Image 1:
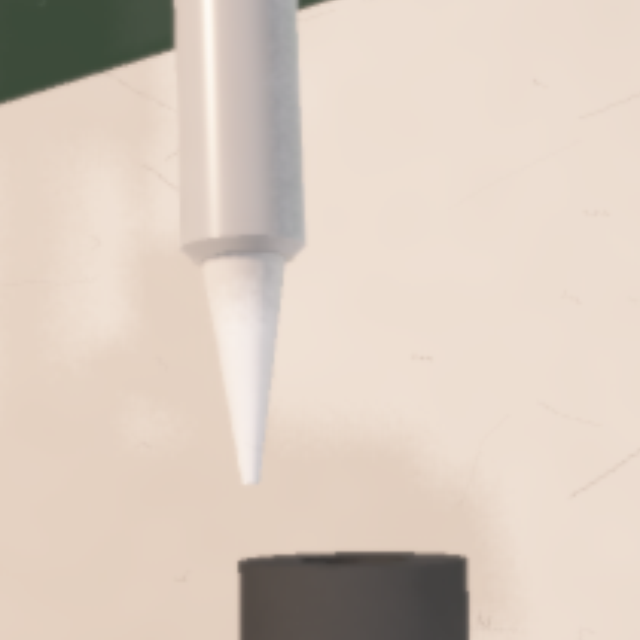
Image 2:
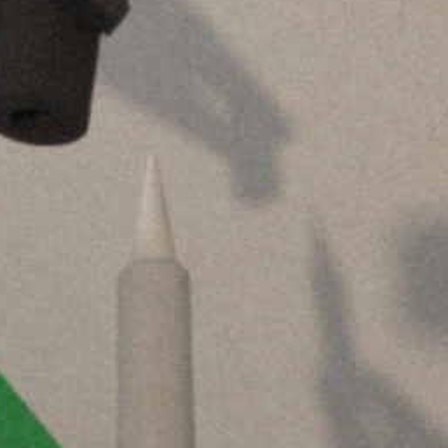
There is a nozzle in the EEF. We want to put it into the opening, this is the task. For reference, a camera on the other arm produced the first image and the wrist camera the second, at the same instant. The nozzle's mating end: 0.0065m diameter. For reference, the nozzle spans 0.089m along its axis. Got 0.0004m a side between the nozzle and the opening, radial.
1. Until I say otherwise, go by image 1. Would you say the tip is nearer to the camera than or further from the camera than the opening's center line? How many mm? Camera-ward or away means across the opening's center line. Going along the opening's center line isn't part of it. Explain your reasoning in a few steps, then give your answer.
Image 1: tip at (250, 484), opening at (352, 559)
Image 2: tip at (152, 155), opening at (35, 120)
Let g be the gap along the axis, d the offset away from image 1's camera, and s the offset to the right in image 1
s ≈ -7.2 mm
In image 1 it looks 5.6 mm out along the axis: 1.0 g + 0.07 d = 5.6
In image 2 it looks 16.8 mm across the axis (right is positive): 0.98 d - 0.21 s = 16.8
Solving: g = 4.5 mm, d = 15.6 mm
Final answer: 15.6 mm further

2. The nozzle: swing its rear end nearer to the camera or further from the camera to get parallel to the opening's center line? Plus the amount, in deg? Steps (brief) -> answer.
If it were straight, the nozzle would be seen about 88° from end-on
It's seen about 94° from end-on
Its rear end leans 94 - 88 = 6° further from the camera, so its tip points nearer to the camera
Final answer: 6° nearer

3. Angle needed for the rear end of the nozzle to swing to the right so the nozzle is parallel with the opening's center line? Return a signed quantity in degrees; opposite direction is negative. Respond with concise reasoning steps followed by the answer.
Tip at (250, 484)
30 mm back along its center line: (238, 99)
If it were straight, that would be at (247, 91)
The difference has a component of 9.9 px to the left
At about 12.77 px/mm, that's 9.9 / 12.77 = 0.8 mm
Its rear end leans asin(0.8 / 30) = 2° that way, so its tip points to the right
Final answer: 2
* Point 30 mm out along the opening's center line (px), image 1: (345, 116)
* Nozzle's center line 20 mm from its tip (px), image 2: (153, 289)
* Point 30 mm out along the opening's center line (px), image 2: (4, 318)
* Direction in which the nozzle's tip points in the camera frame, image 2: [-0.02, -0.88, 0.47]
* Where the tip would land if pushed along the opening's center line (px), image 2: (154, 127)
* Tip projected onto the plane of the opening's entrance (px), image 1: (251, 546)

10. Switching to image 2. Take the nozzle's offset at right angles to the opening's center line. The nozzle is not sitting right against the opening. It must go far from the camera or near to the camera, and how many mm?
Far from the camera, by 2.7 mm.

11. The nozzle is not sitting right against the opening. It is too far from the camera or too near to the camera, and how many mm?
Too near to the camera, by 2.7 mm.

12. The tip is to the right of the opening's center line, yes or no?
Yes

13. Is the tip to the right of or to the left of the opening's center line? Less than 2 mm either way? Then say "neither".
Right
